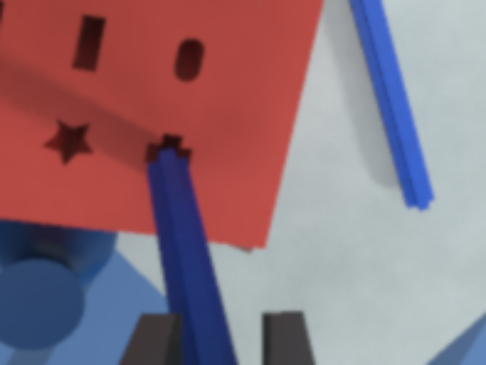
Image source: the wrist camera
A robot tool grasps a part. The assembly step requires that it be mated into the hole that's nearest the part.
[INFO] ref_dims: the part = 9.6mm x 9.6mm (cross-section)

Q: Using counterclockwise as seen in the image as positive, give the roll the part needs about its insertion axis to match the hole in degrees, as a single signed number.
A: -12

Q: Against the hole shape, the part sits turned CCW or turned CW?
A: CCW

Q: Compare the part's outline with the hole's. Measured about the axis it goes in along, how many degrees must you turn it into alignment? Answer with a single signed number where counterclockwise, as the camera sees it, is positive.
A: -12 degrees

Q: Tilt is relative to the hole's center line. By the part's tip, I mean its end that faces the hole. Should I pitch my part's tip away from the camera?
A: Yes.

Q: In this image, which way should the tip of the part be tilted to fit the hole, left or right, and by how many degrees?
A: Right, 10 degrees

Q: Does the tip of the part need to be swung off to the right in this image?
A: Yes.

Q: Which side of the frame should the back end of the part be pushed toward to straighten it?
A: Left

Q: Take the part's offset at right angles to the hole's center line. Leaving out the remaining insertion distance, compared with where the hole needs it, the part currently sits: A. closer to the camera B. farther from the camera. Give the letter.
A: B

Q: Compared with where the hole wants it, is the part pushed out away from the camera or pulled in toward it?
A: Pushed out

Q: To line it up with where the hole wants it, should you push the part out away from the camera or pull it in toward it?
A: Pull in
